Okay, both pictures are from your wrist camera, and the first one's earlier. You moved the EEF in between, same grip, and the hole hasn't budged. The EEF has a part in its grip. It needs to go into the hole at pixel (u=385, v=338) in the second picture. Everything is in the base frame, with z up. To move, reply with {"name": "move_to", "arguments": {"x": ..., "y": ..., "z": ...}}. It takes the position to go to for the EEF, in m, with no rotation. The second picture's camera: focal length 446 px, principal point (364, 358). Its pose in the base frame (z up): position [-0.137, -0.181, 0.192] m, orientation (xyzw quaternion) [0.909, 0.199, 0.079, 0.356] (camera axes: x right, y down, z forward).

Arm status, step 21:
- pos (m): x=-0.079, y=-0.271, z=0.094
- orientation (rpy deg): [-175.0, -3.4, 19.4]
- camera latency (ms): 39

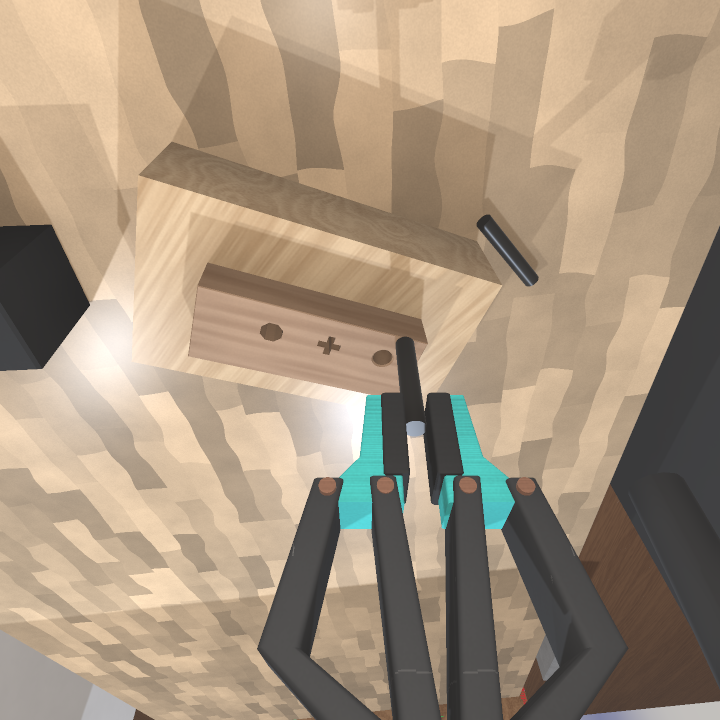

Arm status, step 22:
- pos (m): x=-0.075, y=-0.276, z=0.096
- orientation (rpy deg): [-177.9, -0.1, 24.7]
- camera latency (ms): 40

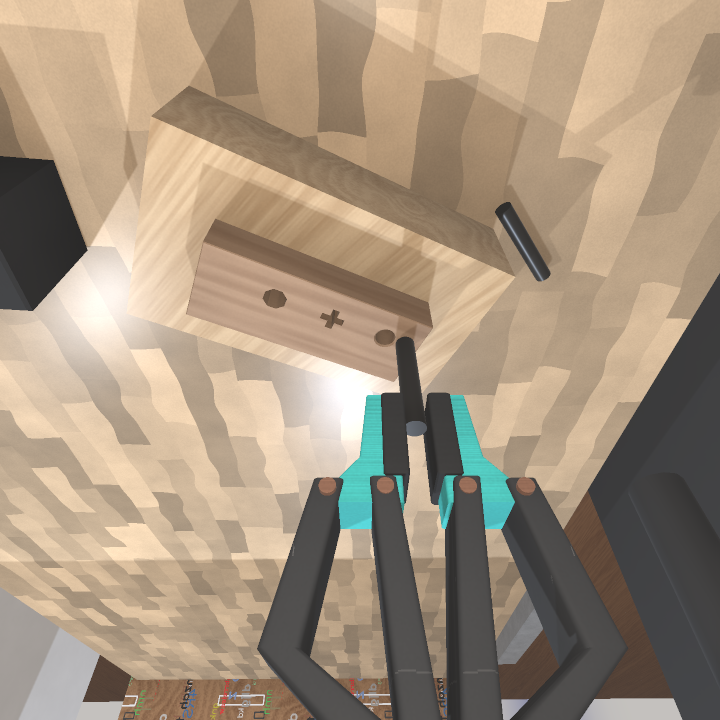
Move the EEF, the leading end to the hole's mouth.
{"name": "move_to", "arguments": {"x": -0.083, "y": -0.278, "z": 0.094}}

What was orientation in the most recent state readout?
[-177.9, -0.1, 24.7]
